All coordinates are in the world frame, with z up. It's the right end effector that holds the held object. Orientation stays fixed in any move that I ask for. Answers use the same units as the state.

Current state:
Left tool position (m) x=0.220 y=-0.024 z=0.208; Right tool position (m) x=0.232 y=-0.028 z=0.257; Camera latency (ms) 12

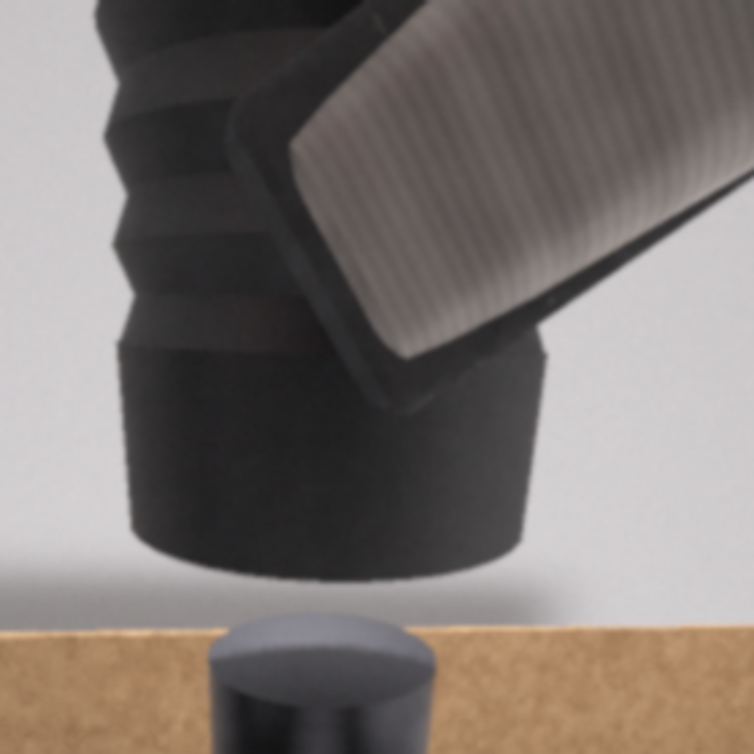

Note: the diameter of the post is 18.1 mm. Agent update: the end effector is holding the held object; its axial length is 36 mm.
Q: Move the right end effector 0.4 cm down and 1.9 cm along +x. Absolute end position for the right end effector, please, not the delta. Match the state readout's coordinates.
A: x=0.251 y=-0.028 z=0.253
